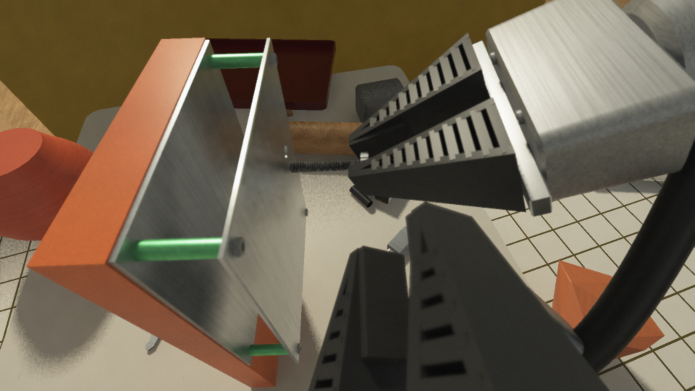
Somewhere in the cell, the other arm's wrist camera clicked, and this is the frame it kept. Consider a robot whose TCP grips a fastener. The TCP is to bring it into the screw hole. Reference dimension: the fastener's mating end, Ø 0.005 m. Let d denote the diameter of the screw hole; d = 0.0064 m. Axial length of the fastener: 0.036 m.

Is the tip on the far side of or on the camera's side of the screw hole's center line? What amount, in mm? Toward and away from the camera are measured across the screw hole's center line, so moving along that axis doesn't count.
Hard to tell from this view: somewhere between 2.0 mm to the camera's side and 9.0 mm to the far side. A closer look or another angle would help.
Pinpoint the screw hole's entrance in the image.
(285, 151)
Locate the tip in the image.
(290, 168)
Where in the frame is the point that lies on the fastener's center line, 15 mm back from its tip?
(322, 166)
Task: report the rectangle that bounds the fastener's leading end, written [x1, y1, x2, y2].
[289, 162, 291, 173]
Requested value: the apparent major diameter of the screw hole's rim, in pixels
14
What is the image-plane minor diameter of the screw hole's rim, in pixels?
3
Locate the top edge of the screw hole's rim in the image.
(285, 143)
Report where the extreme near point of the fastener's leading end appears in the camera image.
(289, 168)
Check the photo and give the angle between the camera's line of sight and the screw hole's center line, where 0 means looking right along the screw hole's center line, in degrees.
80
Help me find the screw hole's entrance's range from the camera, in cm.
14.9 cm
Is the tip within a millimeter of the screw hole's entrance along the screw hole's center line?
yes
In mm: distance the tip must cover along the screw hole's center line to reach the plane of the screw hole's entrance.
0.3 mm
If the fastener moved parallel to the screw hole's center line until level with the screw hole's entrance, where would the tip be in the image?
(289, 168)
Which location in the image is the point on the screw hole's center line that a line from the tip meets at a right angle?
(286, 151)
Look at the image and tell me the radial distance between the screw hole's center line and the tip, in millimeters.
10.5
